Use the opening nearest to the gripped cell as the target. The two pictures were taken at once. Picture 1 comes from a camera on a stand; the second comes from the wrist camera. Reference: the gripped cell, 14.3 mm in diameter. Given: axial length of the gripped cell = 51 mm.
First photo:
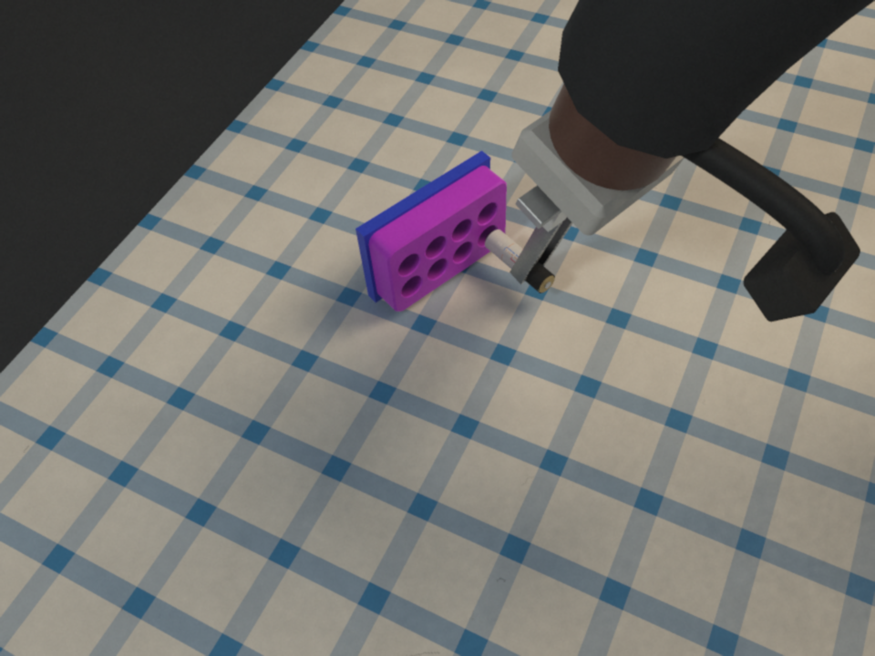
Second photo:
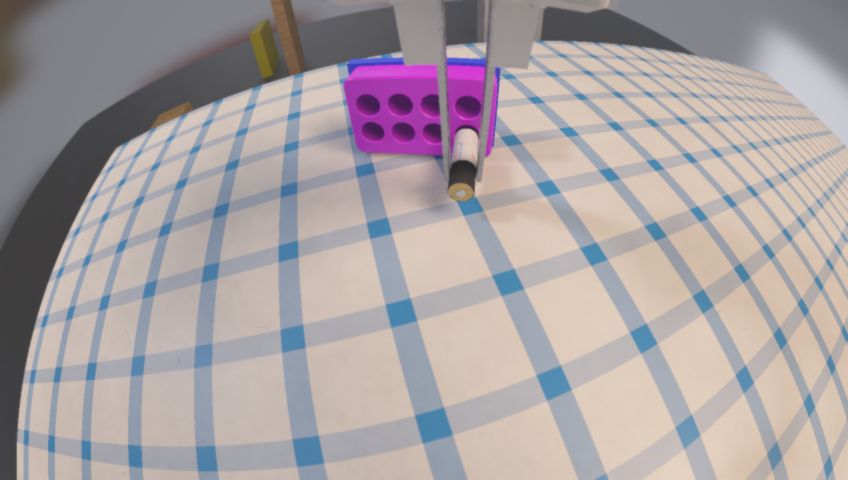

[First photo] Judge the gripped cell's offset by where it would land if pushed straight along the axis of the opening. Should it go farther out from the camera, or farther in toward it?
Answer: Farther out from the camera, 1.7 mm.
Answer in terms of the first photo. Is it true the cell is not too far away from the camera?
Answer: Yes
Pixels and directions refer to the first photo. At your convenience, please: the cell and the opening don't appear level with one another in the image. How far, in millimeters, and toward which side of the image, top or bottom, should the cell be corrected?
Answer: Toward the bottom, 1.0 mm
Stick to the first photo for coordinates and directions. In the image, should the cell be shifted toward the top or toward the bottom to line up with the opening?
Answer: Toward the bottom
